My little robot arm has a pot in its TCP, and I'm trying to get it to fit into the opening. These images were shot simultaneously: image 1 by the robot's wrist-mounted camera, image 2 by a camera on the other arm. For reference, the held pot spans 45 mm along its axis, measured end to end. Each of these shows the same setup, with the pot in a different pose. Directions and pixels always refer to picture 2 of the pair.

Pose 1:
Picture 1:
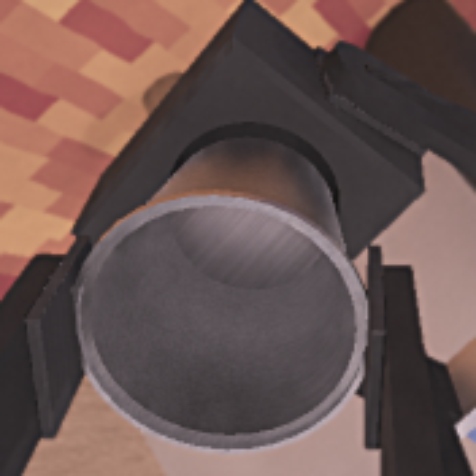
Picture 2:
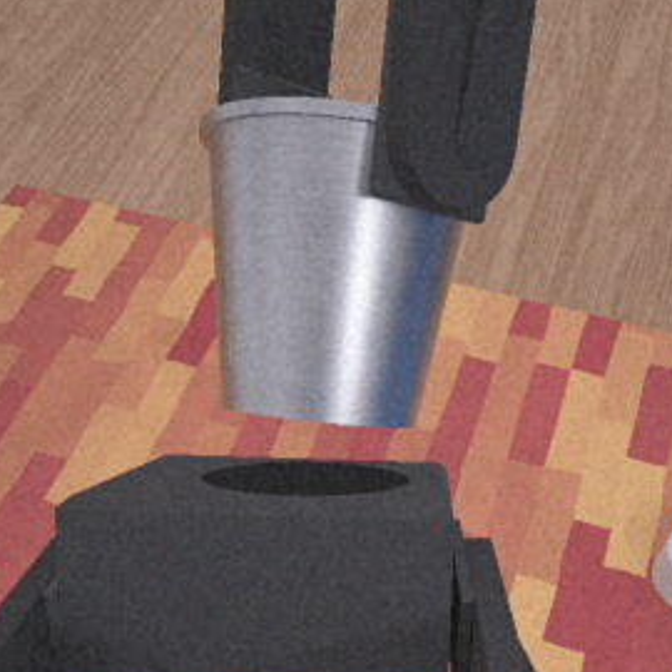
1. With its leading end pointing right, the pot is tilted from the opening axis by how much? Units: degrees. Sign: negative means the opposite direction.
-5

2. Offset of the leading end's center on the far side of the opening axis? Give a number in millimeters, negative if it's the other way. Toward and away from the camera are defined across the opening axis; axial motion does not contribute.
+1

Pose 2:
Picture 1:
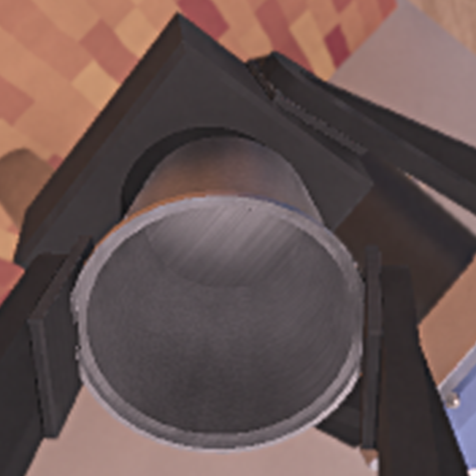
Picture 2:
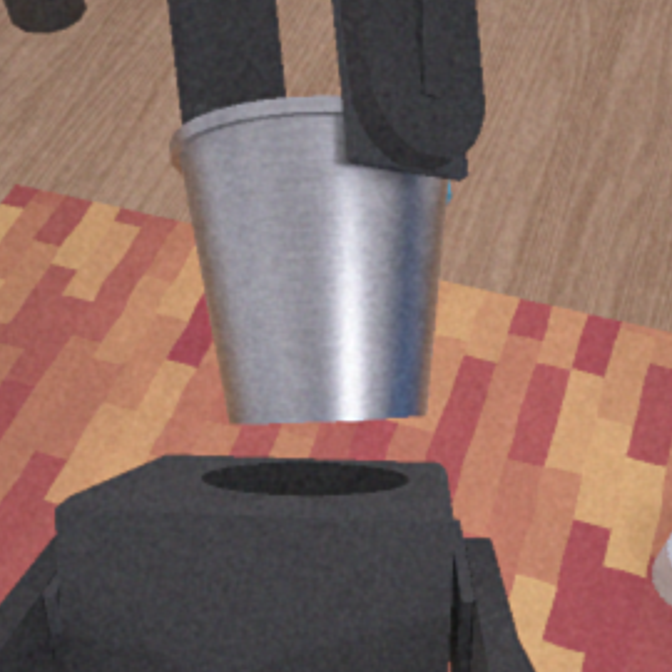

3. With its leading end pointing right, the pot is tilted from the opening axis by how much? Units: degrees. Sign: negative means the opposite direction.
+3

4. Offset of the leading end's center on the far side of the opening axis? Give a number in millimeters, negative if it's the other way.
-1

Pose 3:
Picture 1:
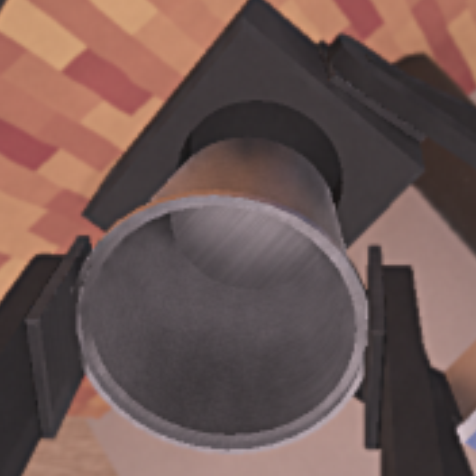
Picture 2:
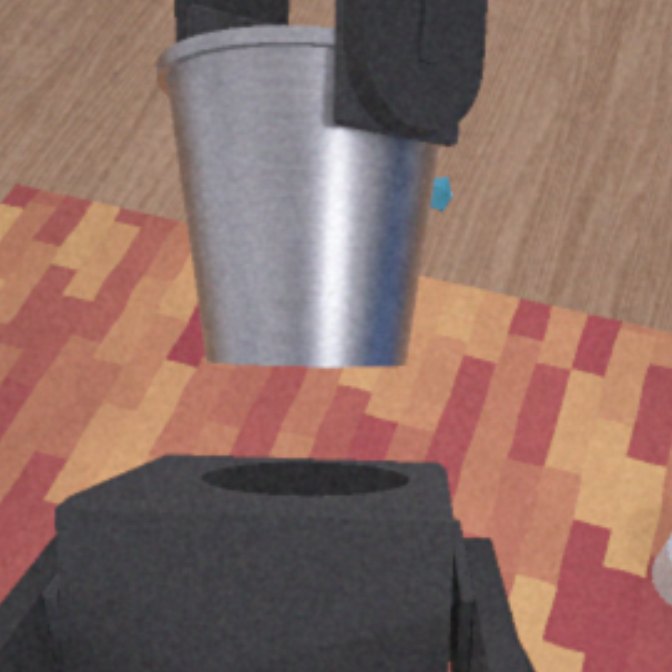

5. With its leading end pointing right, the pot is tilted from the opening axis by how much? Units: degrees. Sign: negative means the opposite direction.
0

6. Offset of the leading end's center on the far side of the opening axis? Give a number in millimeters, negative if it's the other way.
0

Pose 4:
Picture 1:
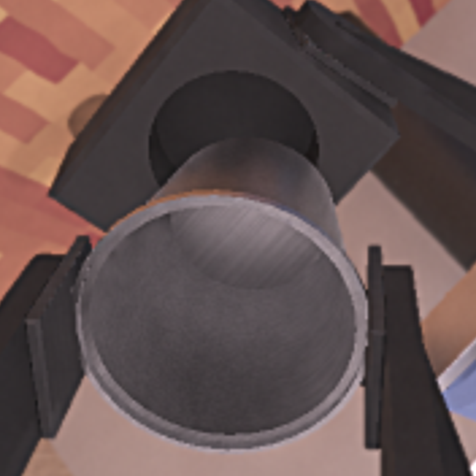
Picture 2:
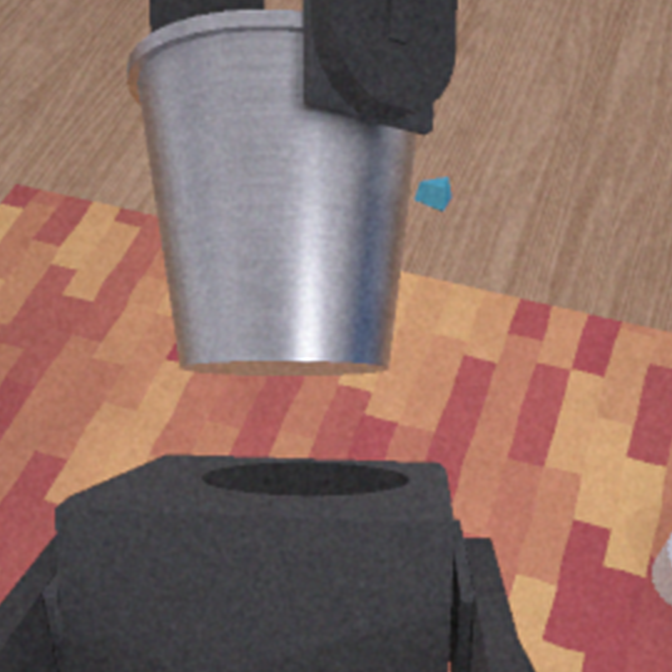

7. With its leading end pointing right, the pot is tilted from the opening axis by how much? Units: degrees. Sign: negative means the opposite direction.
+1

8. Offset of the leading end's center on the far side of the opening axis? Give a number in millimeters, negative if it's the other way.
-6

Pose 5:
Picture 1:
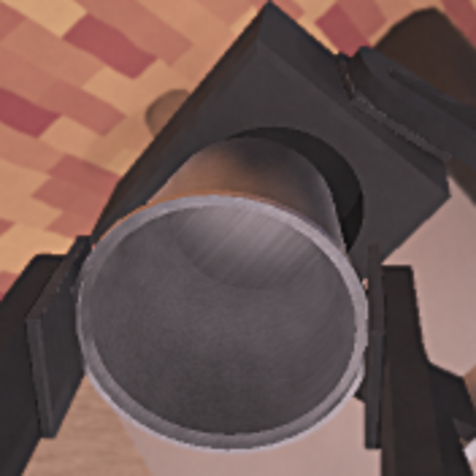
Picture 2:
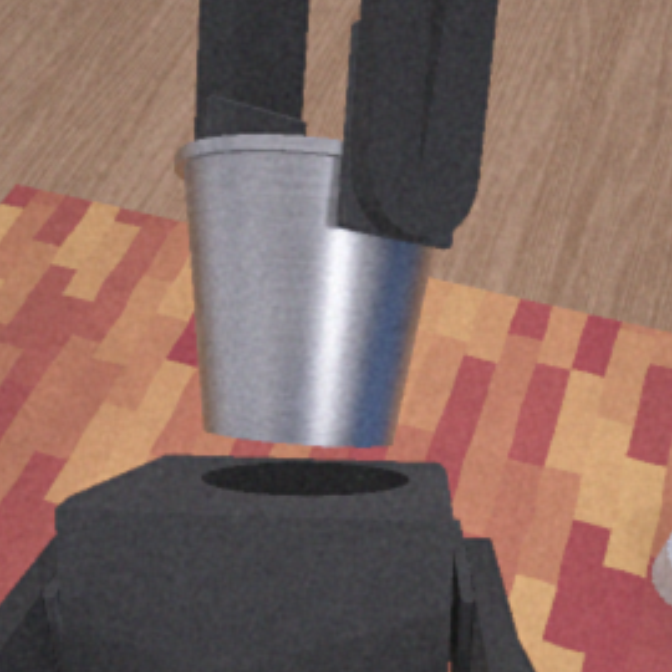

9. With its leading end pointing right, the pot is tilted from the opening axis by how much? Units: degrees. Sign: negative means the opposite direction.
-4

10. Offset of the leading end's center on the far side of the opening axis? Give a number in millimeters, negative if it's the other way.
+5

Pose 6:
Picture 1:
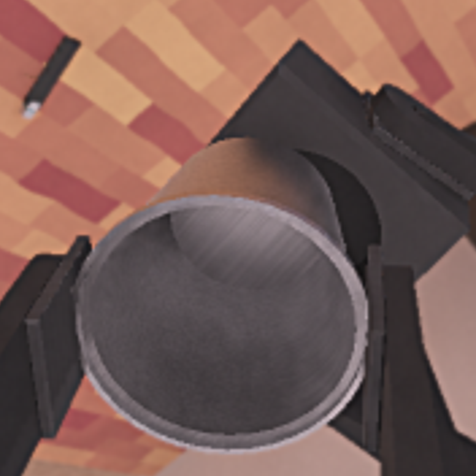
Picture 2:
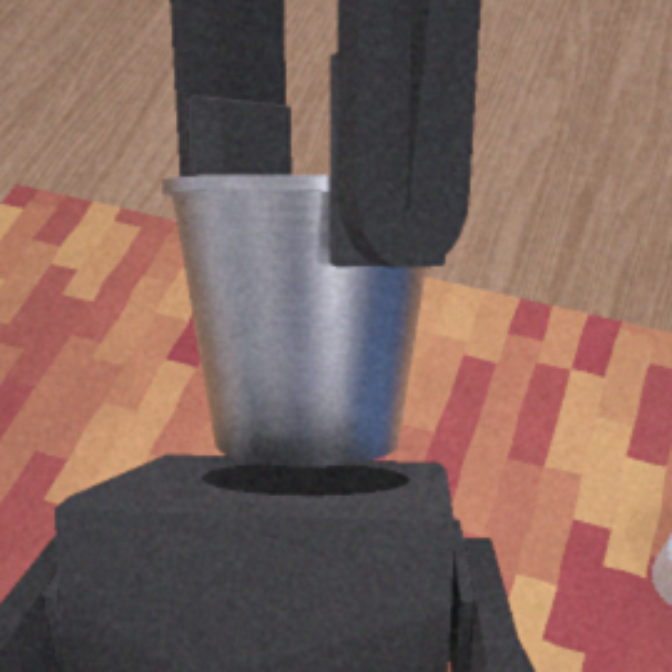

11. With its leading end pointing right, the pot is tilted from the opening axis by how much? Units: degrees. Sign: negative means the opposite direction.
+1

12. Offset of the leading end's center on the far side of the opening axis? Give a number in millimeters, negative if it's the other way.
+9
